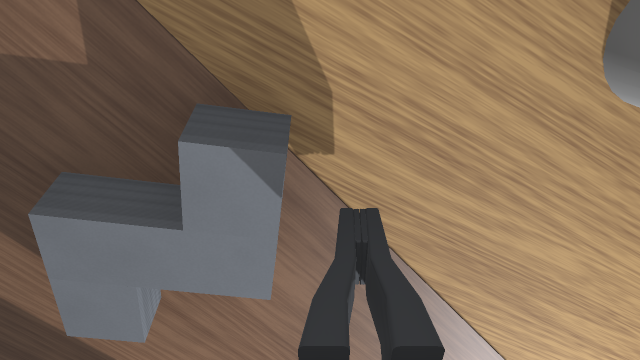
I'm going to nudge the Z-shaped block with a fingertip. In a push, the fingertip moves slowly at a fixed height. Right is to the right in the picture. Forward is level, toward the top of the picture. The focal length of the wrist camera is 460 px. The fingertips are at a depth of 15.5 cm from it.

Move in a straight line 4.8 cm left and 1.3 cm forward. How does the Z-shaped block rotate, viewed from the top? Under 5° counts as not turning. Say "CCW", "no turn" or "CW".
CCW
